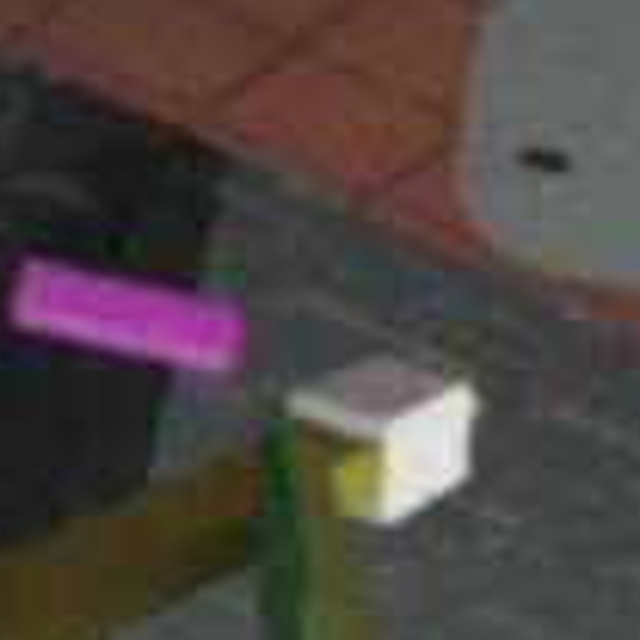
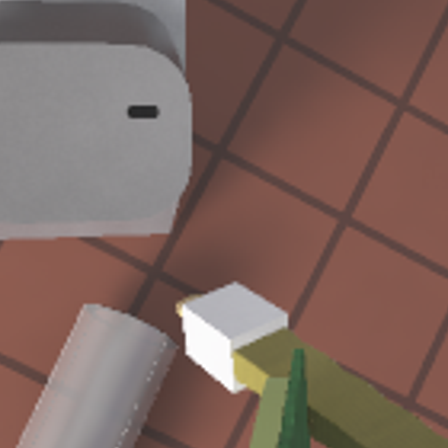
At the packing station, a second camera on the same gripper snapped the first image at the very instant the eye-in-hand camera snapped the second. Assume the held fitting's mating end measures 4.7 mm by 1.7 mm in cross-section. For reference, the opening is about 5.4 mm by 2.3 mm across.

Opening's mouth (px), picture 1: (540, 160)
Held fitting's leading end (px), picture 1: (460, 396)
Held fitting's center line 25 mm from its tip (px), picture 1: (256, 497)
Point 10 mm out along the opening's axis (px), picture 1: (530, 195)
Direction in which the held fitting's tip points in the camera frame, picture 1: [0.68, -0.19, 0.71]
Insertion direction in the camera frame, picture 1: [0.26, -0.28, 0.92]
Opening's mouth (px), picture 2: (143, 112)
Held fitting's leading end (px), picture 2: (188, 301)
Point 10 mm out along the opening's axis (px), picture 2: (149, 136)
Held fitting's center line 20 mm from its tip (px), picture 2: (283, 369)
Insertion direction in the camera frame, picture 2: [-0.26, -0.55, 0.80]
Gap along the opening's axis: 60 mm
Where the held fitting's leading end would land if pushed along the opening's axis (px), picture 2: (147, 120)
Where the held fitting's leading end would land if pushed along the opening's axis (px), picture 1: (537, 145)

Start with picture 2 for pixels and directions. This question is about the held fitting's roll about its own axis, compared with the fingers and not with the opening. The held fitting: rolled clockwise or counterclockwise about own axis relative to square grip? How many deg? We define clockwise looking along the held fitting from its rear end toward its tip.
Unclear from this view: somewhere between 14 degrees clockwise and 14 degrees counterclockwise. I'd look again from closer, or from another side.

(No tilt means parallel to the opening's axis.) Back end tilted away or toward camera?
away

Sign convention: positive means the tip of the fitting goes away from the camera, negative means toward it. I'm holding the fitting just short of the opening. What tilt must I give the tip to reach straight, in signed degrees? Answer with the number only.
4

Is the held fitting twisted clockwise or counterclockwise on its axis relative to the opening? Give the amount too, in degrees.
Hard to tell from this view: somewhere between 8 degrees clockwise and 20 degrees counterclockwise. I'd look again from closer, or from another side.

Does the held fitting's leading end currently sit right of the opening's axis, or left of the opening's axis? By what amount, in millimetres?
0 mm

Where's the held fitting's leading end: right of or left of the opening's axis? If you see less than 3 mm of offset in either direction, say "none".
none

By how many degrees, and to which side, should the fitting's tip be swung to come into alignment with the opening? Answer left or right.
27 degrees, right

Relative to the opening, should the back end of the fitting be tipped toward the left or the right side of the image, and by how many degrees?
Toward the left side, 27 degrees

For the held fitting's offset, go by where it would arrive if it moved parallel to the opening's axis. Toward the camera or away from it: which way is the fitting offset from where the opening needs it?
Away

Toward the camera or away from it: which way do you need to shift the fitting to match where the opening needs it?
Toward
